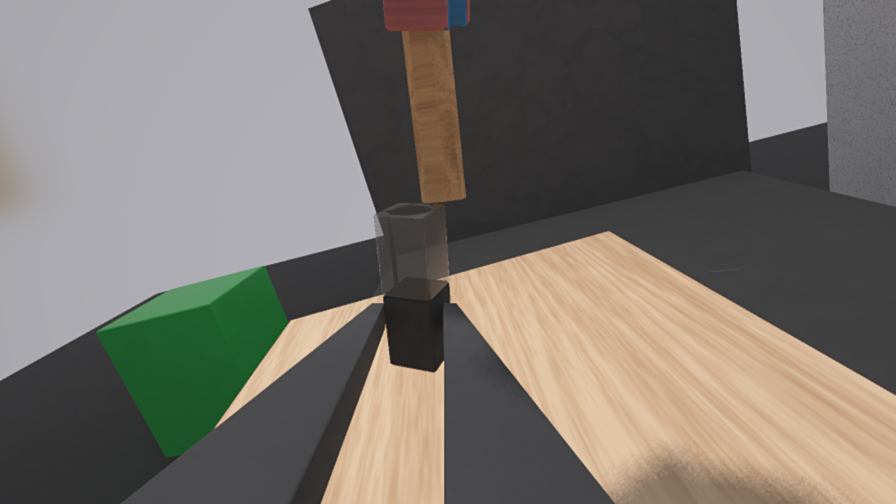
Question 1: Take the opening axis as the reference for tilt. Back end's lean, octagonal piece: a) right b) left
b
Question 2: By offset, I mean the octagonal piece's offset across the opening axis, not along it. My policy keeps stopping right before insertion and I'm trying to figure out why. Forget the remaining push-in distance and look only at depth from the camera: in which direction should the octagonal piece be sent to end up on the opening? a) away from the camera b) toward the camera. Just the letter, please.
b
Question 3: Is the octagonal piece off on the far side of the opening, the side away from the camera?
Yes
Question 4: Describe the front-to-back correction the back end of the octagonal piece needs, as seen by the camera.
Leaning toward the camera
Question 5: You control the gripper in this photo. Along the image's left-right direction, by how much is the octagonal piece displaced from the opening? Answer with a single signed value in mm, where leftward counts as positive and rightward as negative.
-12.0 mm
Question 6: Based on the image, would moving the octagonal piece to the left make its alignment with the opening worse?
No
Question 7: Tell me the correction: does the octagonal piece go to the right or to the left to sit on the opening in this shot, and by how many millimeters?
To the left, 12.0 millimeters
